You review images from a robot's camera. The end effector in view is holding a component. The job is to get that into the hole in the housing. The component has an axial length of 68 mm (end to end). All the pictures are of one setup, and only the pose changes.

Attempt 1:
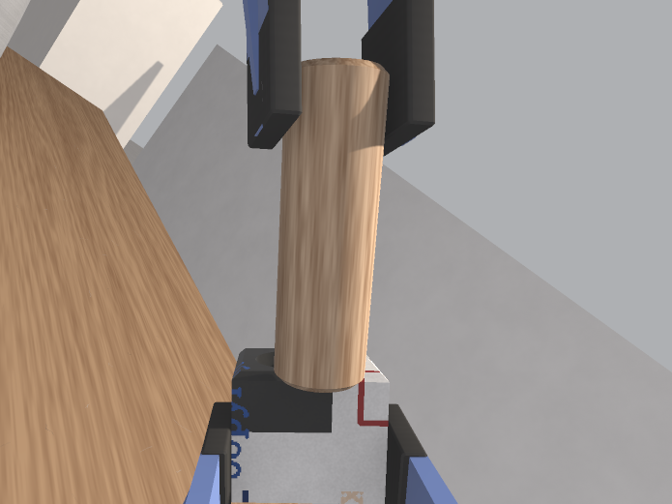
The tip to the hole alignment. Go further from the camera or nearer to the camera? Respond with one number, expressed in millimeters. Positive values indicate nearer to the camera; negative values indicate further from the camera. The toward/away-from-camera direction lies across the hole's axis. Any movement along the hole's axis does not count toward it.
-23
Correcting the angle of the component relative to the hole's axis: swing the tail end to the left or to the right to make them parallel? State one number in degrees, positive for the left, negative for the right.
+2
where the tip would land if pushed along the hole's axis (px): (318, 382)
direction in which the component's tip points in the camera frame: [-0.03, 0.97, 0.24]
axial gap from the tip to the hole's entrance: 1 mm

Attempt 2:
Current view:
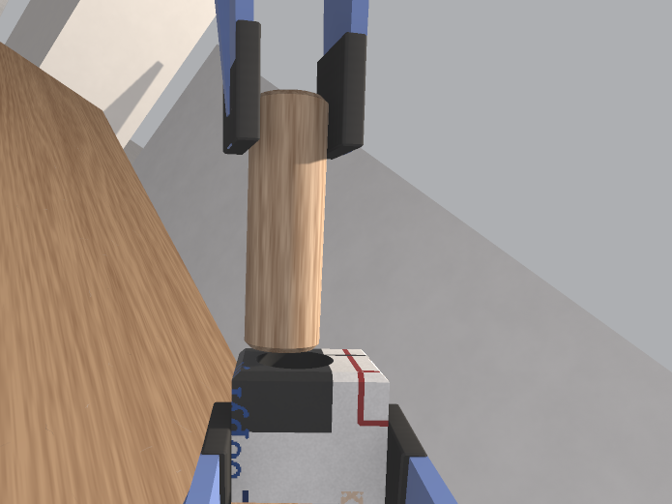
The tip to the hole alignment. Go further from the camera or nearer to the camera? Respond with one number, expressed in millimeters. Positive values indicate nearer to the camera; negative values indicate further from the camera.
+1
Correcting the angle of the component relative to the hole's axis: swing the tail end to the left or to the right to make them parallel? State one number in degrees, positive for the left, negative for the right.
+1
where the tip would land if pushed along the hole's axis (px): (281, 358)
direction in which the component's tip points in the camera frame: [-0.03, 0.99, 0.12]
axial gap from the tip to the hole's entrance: 3 mm

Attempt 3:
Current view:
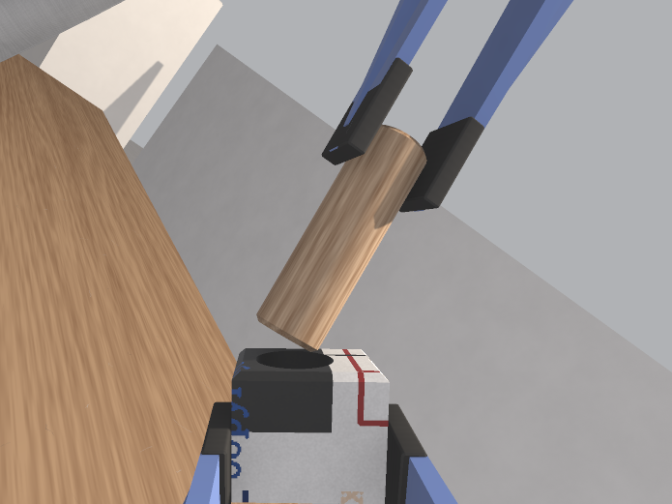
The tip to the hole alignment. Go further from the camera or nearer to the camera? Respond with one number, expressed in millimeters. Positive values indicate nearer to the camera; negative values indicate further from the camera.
+9
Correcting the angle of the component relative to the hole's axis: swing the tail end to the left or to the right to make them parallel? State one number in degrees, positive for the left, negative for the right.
+29
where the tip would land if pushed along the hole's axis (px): (284, 352)
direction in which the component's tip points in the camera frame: [-0.50, 0.86, -0.02]
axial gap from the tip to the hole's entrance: 5 mm

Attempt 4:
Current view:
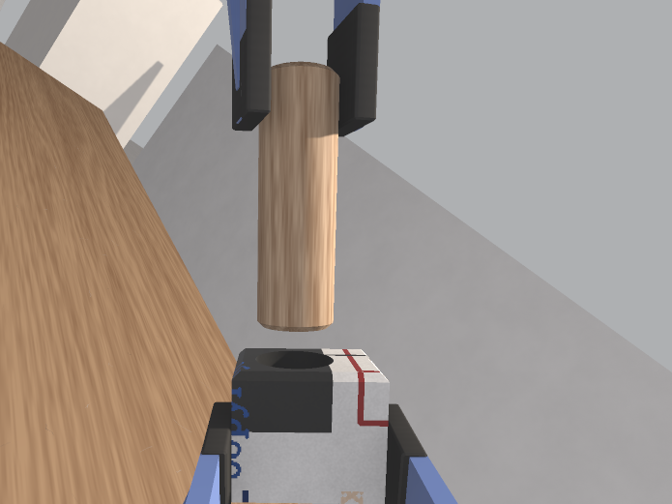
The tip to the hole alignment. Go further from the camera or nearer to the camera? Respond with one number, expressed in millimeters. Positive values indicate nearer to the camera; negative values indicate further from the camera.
0
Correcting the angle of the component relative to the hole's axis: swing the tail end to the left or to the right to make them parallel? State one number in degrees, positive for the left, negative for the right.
0
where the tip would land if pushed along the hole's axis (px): (294, 359)
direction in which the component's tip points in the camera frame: [-0.01, 0.99, 0.12]
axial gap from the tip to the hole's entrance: 10 mm

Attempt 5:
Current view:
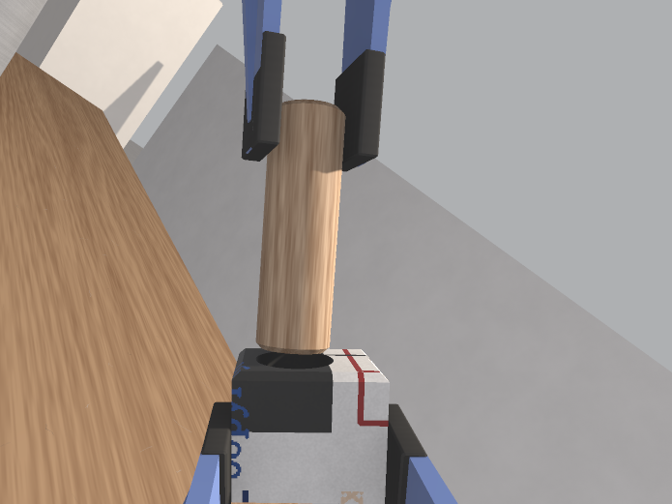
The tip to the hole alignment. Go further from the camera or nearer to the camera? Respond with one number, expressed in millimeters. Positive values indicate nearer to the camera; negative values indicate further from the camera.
+3
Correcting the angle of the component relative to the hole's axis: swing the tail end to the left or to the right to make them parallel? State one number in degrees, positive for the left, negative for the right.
+3
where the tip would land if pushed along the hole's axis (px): (292, 356)
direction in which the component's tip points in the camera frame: [-0.06, 1.00, 0.06]
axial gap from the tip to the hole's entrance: 2 mm

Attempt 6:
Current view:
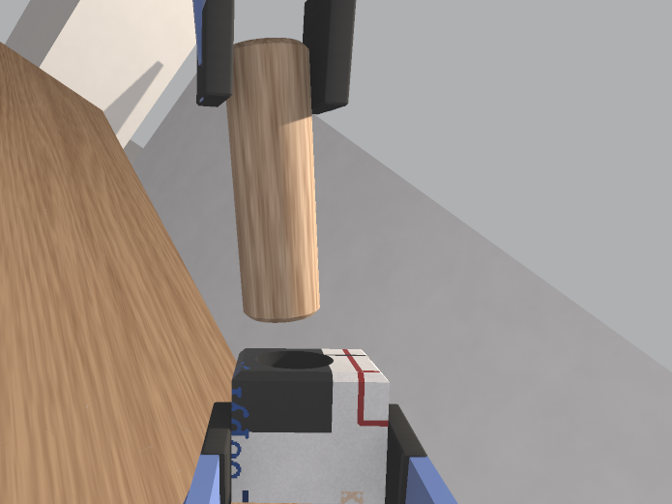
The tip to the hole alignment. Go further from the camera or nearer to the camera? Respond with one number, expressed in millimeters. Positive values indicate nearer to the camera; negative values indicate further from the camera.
-1
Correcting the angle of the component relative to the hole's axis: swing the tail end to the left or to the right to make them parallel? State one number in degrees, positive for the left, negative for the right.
-4
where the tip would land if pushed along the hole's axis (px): (281, 359)
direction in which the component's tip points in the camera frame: [0.07, 0.97, 0.25]
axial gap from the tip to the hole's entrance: 13 mm

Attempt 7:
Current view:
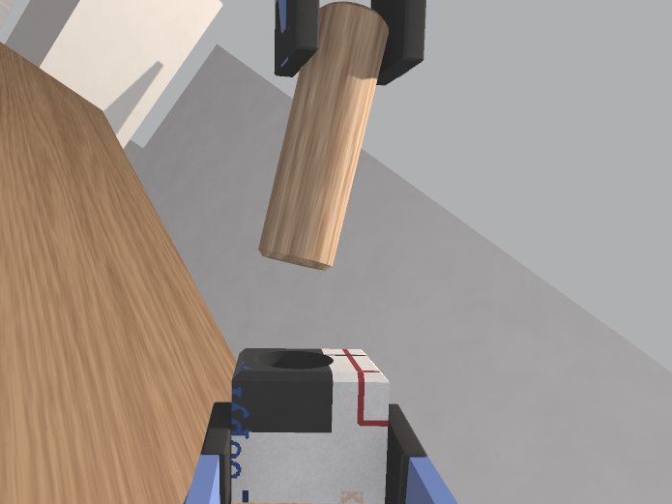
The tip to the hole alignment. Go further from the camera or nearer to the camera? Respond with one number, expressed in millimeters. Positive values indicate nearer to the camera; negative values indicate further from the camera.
+2
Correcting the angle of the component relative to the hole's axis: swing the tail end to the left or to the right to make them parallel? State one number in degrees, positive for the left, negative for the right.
+12
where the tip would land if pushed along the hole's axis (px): (292, 357)
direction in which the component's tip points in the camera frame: [-0.23, 0.97, 0.06]
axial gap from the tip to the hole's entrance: 27 mm

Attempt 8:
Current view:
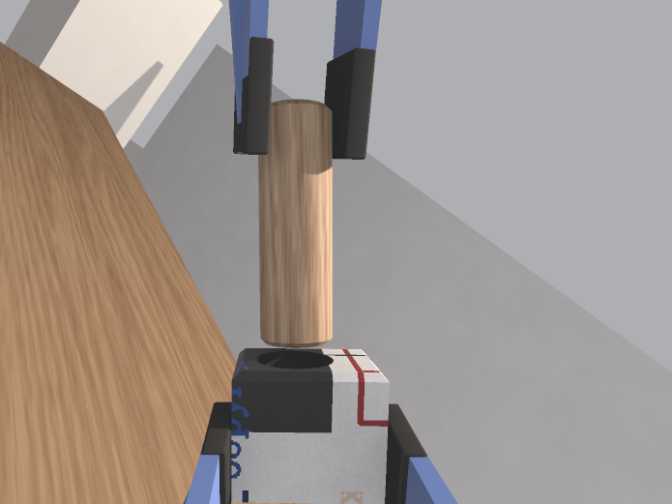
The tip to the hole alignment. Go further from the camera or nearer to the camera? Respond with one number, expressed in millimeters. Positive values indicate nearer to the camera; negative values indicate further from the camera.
+9
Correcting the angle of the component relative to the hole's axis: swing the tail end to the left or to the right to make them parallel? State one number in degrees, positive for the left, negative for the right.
-1
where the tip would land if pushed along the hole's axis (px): (295, 352)
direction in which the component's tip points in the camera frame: [0.01, 0.99, 0.10]
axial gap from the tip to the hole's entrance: 3 mm
